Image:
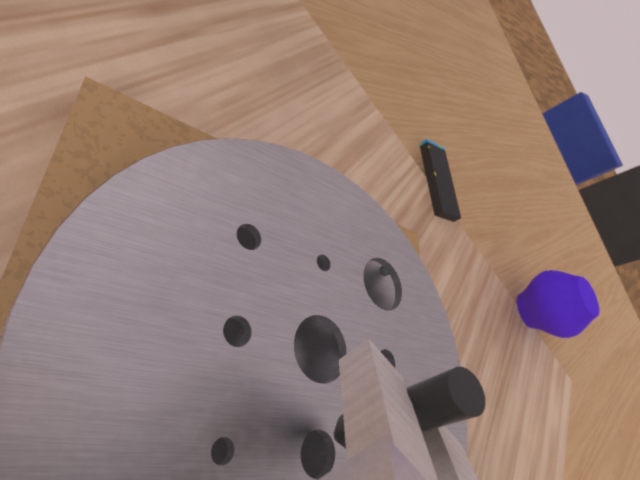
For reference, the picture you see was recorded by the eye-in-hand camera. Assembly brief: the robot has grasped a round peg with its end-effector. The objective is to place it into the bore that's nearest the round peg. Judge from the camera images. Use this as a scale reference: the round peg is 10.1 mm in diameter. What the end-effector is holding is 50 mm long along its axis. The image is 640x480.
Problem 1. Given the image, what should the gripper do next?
Swing the round peg's back end 9 degrees down in the image and 8 degrees farther from the camera, pivoting on its tip. Move the round peg 4.9 mm down in the image and 4.1 mm closer to the camera. Then push it straight in.
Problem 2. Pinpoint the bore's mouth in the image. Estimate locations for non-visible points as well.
x=318, y=453
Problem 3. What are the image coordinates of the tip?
x=339, y=435
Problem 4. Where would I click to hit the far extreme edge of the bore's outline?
x=335, y=453
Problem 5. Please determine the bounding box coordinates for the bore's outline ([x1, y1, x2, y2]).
[300, 429, 335, 479]
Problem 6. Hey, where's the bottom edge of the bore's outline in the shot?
x=318, y=479
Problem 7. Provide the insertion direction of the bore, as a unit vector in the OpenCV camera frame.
[-0.62, 0.35, 0.71]
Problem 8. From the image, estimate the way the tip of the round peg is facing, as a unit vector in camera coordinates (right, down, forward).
[-0.49, 0.52, 0.70]
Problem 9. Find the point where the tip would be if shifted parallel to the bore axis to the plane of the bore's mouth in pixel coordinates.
x=329, y=435
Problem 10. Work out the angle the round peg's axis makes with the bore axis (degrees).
12
